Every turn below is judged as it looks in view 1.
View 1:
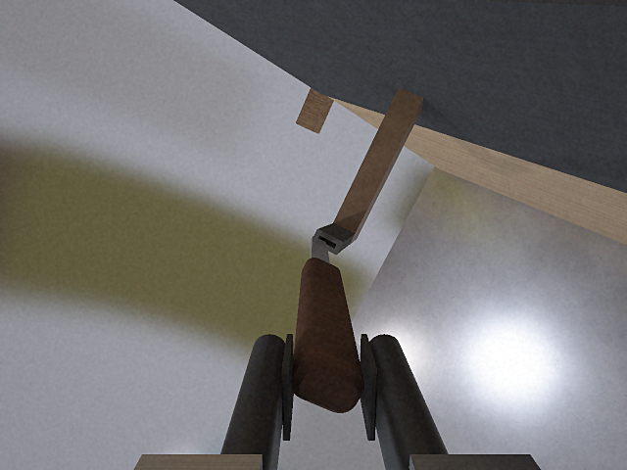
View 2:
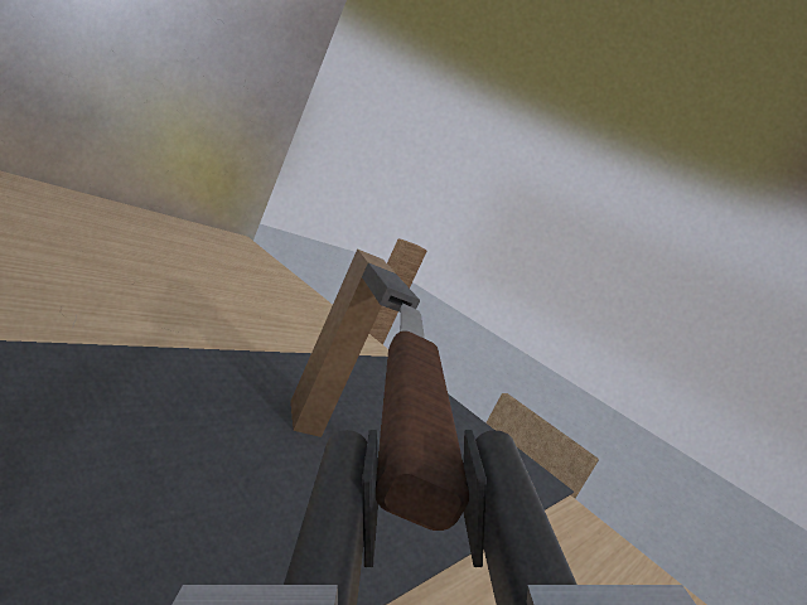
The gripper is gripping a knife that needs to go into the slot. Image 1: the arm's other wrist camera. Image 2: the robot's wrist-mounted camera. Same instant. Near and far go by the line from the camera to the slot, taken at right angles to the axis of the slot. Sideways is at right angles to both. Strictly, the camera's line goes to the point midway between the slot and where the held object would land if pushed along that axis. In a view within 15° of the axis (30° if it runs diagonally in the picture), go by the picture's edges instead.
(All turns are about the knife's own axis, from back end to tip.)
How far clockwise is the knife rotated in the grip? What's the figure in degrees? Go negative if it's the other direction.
26
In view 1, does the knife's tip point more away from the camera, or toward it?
away
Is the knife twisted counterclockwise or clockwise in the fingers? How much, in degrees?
26° clockwise
